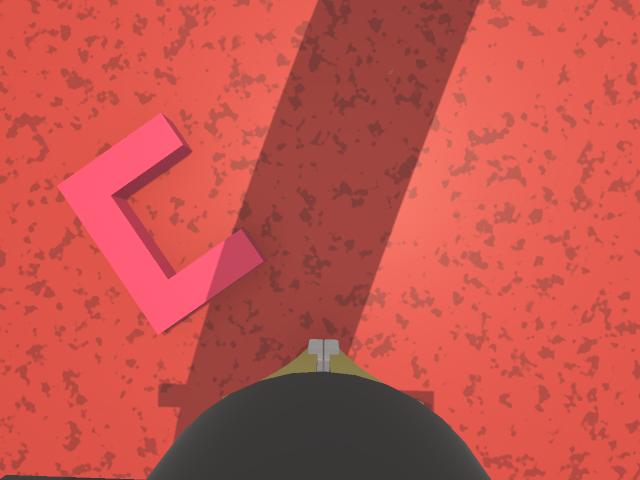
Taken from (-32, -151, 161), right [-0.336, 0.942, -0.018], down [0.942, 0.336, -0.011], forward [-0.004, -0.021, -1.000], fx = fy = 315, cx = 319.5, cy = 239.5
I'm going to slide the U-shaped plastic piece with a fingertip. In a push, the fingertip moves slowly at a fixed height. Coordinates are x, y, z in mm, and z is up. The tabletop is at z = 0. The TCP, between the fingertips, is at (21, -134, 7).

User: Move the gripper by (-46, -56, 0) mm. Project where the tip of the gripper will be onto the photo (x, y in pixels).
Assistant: (247, 229)

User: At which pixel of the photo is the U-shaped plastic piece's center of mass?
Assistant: (155, 231)

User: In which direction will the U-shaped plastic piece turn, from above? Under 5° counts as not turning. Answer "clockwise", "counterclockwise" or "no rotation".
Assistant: counterclockwise

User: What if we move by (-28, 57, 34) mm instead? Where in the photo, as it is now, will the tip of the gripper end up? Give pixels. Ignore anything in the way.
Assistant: (490, 370)
